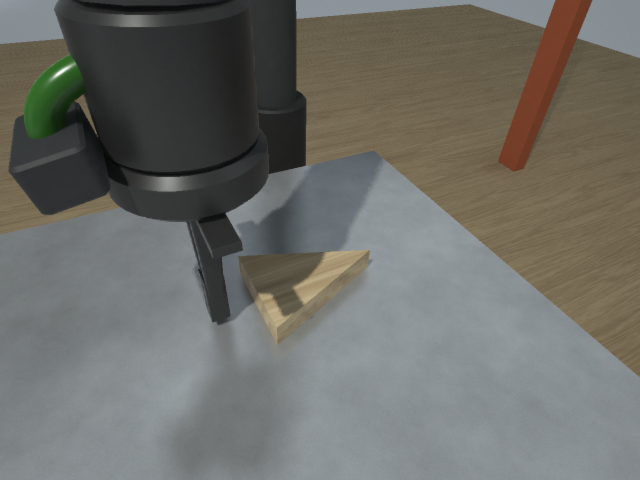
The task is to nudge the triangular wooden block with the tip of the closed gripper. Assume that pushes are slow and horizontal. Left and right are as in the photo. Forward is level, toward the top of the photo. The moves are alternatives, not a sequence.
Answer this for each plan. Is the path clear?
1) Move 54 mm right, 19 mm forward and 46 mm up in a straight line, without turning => Yes
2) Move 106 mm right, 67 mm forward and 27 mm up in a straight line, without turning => No
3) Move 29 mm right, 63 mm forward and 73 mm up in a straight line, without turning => Yes
